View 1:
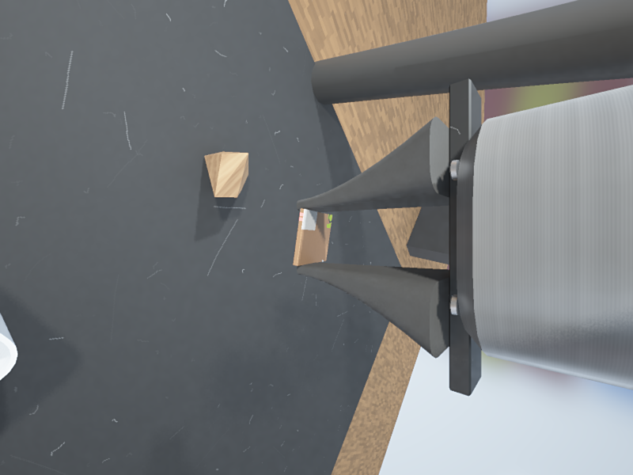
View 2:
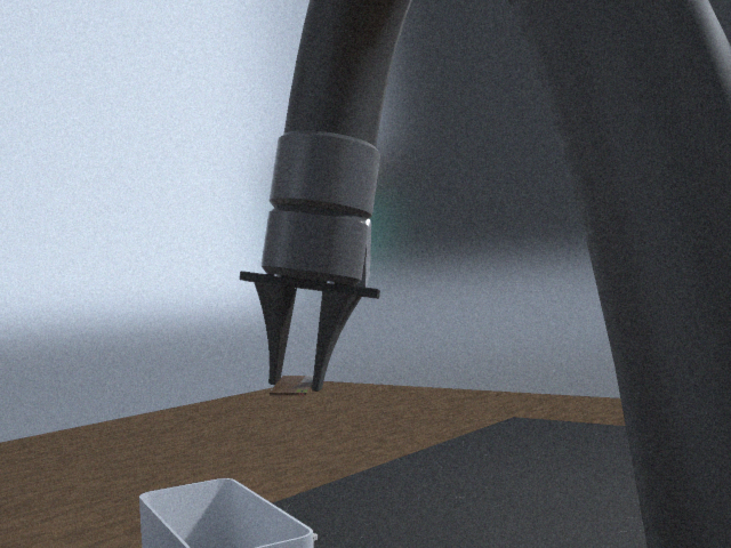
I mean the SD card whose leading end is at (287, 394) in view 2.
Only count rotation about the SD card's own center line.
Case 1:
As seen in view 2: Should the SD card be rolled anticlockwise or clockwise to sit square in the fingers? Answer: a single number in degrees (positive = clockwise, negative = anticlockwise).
+8
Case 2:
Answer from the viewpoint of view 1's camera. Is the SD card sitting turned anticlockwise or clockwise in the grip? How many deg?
8° clockwise
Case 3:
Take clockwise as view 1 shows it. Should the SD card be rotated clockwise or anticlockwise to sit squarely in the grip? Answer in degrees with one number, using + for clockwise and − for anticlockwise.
-8
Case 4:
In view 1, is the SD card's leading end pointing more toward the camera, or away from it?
Away
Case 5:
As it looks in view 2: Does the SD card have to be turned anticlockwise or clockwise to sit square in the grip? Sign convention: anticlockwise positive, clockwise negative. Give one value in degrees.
-8
